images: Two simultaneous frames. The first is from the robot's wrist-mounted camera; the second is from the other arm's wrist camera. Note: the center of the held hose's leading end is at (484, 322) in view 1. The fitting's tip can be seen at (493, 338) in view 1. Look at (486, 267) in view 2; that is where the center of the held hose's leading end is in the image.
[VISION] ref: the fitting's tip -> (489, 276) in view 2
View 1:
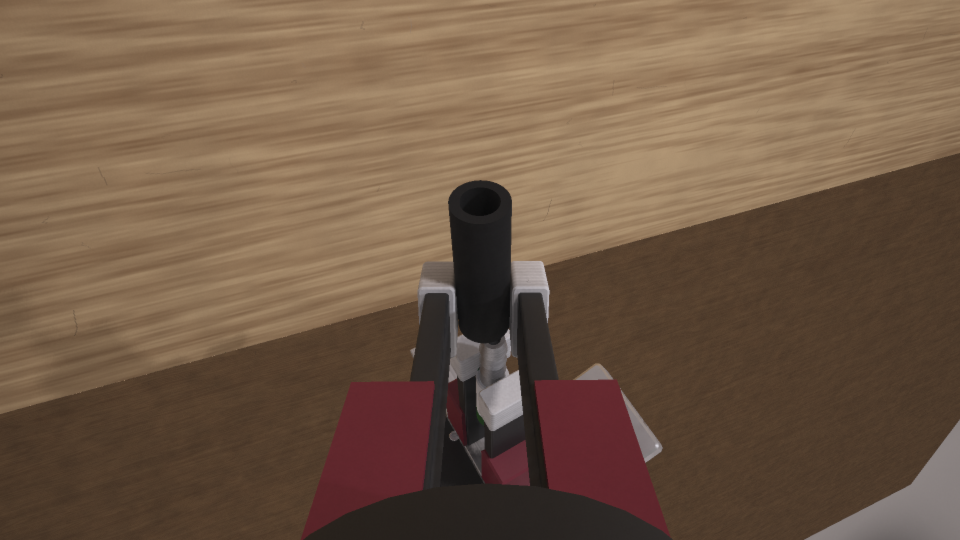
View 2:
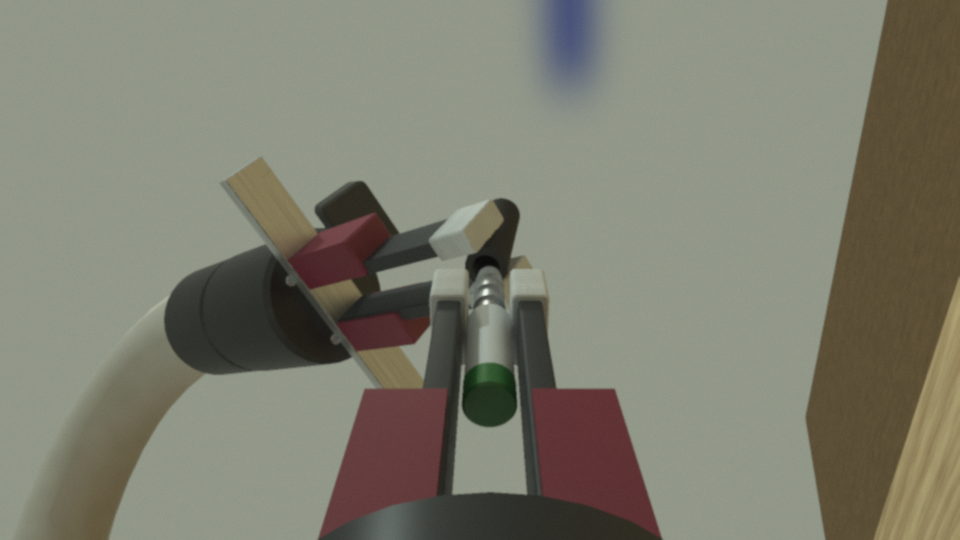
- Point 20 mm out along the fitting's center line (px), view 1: (494, 307)
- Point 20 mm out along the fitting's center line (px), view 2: (489, 253)
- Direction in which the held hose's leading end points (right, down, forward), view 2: [-0.13, 0.45, -0.88]
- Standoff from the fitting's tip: 16.3 mm
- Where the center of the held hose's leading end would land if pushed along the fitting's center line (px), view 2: (485, 288)
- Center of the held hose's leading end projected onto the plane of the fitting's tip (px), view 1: (484, 347)

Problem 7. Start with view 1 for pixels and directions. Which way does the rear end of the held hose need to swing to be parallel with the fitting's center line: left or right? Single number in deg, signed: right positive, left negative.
1

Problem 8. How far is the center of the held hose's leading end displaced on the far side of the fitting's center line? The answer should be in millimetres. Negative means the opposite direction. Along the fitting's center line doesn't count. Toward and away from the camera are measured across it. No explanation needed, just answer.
-3.0

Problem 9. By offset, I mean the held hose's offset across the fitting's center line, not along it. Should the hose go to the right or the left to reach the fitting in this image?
The right

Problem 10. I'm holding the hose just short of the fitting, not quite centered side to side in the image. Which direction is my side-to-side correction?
Rightward.

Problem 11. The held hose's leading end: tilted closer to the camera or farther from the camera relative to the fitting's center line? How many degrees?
Closer, 8°

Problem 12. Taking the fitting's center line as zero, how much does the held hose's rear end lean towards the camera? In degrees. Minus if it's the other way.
-8
